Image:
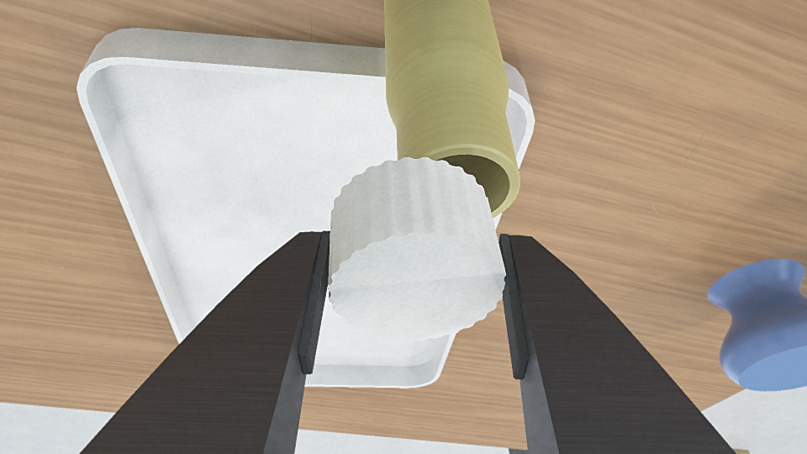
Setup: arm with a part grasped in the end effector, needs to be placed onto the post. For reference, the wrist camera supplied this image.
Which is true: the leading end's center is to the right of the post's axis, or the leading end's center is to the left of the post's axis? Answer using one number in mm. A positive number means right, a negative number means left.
-10.0
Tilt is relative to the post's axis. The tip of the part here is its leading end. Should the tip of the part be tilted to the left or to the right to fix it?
The tip should be tilted to the right.
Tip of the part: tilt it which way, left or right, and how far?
2° to the right
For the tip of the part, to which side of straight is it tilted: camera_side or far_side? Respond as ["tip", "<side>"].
["tip", "far_side"]
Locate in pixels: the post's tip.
(459, 191)
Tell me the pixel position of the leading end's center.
(410, 218)
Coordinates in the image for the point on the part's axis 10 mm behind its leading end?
(414, 258)
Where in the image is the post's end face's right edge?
(518, 185)
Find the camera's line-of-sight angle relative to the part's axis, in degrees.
46
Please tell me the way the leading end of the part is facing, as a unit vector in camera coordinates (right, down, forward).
[-0.06, -0.72, 0.69]
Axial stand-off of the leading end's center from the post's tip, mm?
6.4 mm
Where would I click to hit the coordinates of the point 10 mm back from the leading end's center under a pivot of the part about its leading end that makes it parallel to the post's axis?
(412, 260)
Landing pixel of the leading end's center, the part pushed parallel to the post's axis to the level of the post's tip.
(409, 193)
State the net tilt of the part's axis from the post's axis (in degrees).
4
